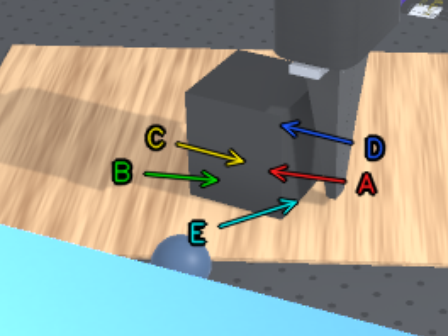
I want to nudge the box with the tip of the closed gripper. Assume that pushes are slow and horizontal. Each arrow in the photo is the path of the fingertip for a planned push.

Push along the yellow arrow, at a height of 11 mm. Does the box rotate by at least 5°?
No.
